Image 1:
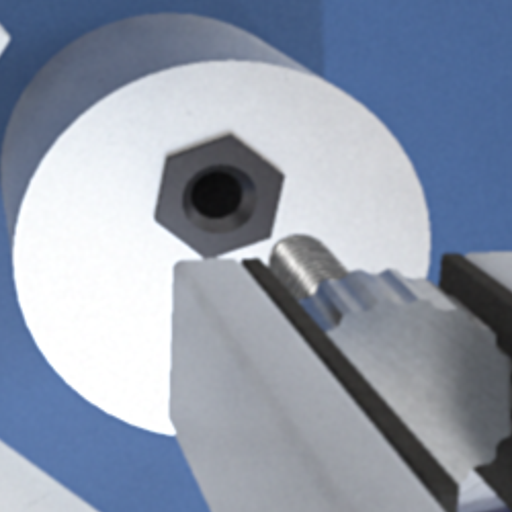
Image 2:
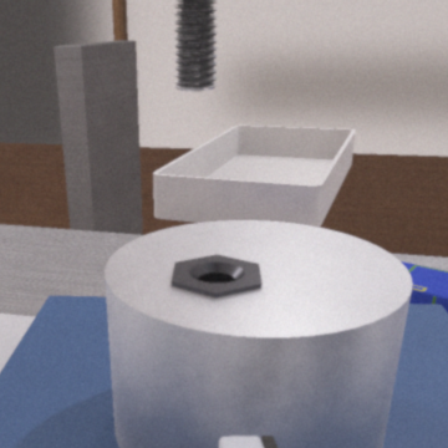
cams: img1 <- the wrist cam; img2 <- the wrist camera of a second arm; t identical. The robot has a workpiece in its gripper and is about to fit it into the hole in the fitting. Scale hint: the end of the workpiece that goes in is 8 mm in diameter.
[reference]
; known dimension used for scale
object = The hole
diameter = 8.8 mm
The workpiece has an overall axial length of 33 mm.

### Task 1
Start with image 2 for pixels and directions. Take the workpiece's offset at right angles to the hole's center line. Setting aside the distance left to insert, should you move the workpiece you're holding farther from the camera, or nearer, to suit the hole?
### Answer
Farther
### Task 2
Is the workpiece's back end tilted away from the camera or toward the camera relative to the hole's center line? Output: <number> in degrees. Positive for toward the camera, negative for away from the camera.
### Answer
+5
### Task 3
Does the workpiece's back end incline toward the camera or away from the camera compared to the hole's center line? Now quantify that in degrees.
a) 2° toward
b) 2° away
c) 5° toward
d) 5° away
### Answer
c
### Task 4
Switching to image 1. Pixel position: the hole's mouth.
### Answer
(219, 199)
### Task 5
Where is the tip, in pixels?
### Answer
(298, 262)
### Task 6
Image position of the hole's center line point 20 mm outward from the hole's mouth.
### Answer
(258, 249)
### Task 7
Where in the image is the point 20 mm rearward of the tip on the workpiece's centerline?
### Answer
(355, 334)
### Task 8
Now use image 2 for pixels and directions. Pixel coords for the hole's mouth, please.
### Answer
(216, 272)
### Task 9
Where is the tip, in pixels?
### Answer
(195, 87)
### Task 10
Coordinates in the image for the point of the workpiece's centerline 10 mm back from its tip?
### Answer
(195, 29)
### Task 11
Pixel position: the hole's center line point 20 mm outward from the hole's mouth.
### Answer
(218, 185)
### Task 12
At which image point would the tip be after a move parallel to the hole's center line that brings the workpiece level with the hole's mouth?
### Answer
(194, 282)
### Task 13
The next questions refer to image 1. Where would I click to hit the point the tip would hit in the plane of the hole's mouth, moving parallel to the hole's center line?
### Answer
(210, 157)
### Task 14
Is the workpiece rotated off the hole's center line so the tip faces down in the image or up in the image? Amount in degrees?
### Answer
3° down
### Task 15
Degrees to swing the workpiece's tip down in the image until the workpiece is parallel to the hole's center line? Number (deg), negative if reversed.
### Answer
-3
